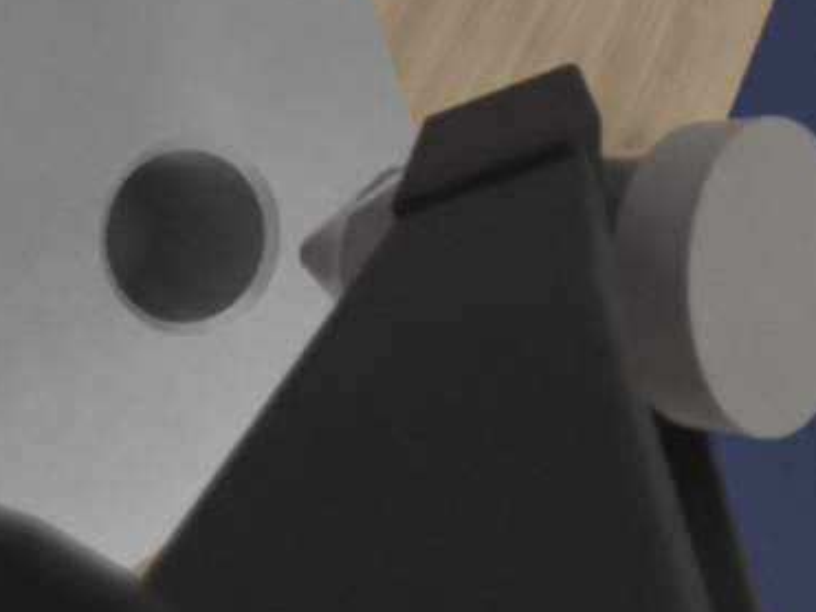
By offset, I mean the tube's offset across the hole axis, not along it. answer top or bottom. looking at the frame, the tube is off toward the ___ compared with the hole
bottom
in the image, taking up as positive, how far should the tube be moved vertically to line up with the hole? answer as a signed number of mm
+3.3 mm
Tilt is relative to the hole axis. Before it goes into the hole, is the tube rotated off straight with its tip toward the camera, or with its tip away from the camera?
It's rotated with its tip away from the camera.
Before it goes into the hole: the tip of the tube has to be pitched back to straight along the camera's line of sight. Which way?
Toward the lens
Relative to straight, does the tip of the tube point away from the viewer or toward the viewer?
away
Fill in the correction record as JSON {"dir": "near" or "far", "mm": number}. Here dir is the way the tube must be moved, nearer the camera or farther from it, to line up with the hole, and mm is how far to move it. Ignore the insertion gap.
{"dir": "near", "mm": 8.1}
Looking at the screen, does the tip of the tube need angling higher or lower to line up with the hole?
Lower
